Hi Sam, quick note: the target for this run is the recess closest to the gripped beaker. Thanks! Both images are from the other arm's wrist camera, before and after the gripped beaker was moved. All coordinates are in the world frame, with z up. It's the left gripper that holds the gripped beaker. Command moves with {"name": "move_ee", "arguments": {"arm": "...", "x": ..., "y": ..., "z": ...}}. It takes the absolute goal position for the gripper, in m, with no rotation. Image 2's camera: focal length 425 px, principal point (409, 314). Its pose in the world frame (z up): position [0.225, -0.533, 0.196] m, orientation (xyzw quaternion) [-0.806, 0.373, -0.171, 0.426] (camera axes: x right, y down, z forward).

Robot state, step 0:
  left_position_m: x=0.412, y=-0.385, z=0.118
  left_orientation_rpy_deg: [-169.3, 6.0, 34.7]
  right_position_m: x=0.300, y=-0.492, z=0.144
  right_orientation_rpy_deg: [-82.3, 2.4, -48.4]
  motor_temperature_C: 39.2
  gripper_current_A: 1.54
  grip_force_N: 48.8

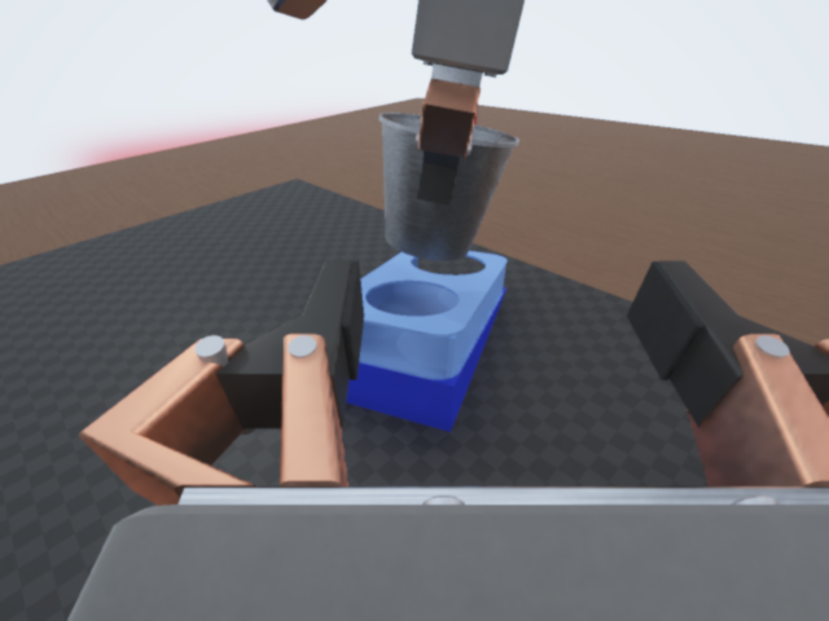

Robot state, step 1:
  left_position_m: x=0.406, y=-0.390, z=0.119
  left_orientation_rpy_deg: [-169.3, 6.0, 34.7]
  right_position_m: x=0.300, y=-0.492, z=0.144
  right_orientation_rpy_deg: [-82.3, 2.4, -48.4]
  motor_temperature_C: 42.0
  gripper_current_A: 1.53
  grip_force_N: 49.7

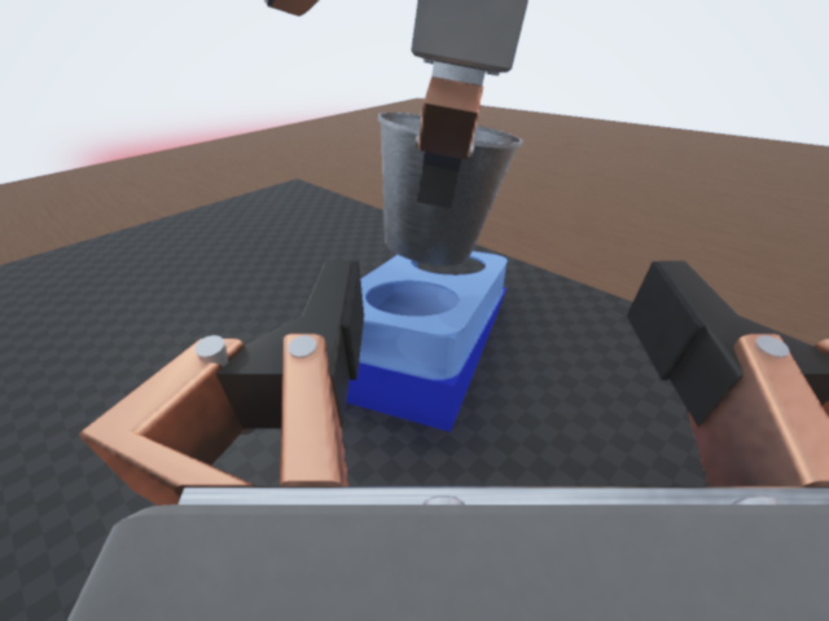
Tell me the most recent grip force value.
49.7 N

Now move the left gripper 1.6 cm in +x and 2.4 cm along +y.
{"name": "move_ee", "arguments": {"arm": "left", "x": 0.422, "y": -0.366, "z": 0.119}}
